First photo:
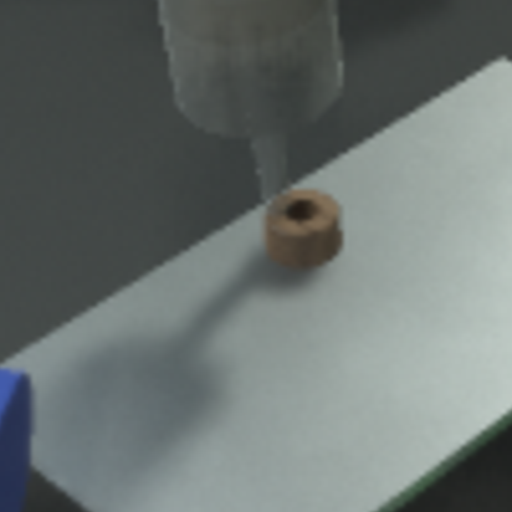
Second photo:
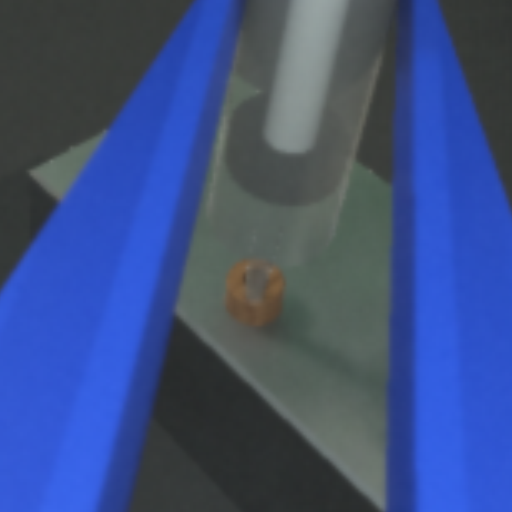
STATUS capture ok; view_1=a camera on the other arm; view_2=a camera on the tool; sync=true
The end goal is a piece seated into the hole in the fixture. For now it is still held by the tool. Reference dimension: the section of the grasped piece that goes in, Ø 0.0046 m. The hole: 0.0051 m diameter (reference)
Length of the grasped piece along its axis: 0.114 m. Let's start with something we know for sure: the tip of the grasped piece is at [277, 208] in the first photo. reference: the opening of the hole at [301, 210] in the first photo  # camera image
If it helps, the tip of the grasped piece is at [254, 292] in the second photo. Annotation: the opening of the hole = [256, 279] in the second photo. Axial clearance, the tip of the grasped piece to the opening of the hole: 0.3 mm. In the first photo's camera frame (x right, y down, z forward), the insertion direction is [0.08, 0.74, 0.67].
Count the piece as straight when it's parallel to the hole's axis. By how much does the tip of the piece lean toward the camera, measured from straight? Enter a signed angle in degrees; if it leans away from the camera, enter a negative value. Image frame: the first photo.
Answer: -3.9°
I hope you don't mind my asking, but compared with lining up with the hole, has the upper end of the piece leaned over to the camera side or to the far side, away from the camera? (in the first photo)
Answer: Camera side
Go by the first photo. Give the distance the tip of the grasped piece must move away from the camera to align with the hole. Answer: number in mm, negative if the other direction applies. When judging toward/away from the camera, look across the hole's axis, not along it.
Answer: 0
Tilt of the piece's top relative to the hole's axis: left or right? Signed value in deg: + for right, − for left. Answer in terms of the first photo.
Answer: -3.7
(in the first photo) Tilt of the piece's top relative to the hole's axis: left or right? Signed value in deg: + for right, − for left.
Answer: -3.7
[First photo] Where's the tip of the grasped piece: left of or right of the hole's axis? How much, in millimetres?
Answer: Left, 3 mm
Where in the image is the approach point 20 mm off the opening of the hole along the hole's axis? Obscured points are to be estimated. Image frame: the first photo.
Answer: [295, 87]
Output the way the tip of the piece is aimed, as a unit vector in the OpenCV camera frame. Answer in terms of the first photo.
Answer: [0.14, 0.68, 0.72]
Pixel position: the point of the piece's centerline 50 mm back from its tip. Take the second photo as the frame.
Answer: [299, 88]
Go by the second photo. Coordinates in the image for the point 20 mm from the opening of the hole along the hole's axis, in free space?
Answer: [264, 199]
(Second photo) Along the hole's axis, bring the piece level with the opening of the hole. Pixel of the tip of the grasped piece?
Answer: [253, 294]
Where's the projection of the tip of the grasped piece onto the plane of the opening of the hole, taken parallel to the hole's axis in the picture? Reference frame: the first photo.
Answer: [277, 210]
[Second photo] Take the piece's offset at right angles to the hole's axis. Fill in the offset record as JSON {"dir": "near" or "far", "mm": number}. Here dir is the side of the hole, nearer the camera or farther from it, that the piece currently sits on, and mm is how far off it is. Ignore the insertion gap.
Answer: {"dir": "near", "mm": 3}
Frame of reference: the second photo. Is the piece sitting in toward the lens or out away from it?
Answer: in
